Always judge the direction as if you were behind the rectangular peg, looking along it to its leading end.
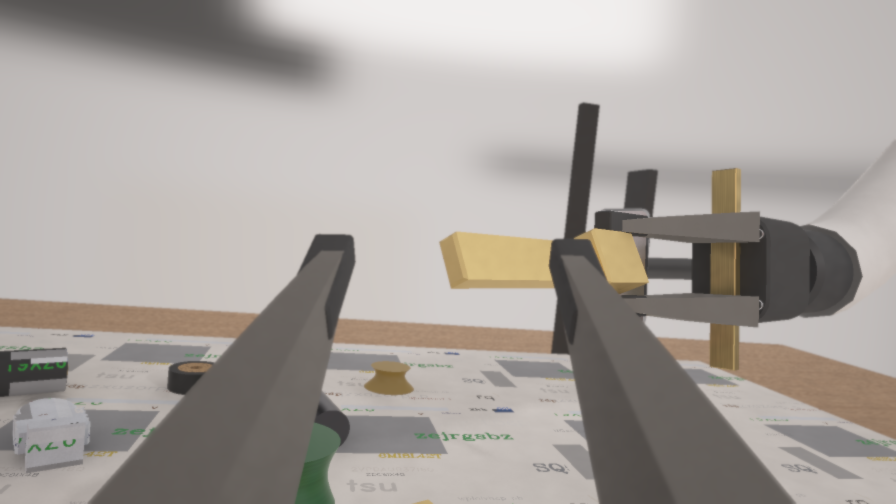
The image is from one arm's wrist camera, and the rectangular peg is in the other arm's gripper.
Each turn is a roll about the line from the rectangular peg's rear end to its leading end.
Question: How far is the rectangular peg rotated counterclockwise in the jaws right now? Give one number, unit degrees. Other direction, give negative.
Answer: -22
